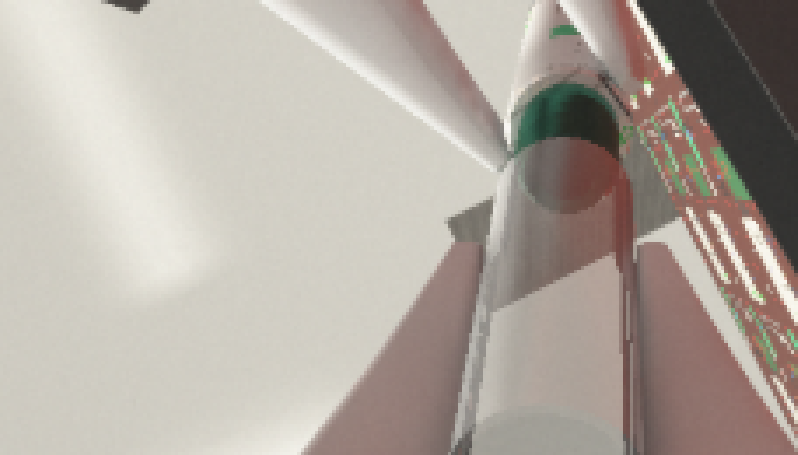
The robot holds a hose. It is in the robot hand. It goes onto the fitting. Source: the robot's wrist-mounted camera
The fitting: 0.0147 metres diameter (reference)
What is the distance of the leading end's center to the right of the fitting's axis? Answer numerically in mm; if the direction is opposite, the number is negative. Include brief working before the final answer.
Leading end at (564, 197), fitting at (566, 174)
Gap along the axis ≈ 8.2 mm
Pushed straight on, it lands at (566, 174)
Its miss has a component of 0.0 px to the left
Scale that way ≈ 7.52 px/mm
Offset = 0.0 / 7.52 = 0.0 mm
Answer: 0.0
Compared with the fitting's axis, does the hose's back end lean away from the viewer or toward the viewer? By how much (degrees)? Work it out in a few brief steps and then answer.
Leading end at (564, 197)
50 mm back along its center line: (548, 447)
If it were straight, that would be at (551, 405)
The difference has a component of 44.0 px away from the viewer
At about 9.18 px/mm, that's 44.0 / 9.18 = 4.8 mm
Its back end leans asin(4.8 / 50) = 6° that way, so its leading end points toward the viewer
Answer: 6° away
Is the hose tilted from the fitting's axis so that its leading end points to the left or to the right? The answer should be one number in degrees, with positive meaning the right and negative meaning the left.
0
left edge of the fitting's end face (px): (523, 171)
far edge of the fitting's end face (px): (563, 213)
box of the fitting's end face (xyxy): [523, 133, 609, 213]
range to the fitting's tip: 16.2 cm
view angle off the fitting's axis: 21°
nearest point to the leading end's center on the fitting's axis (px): (565, 196)
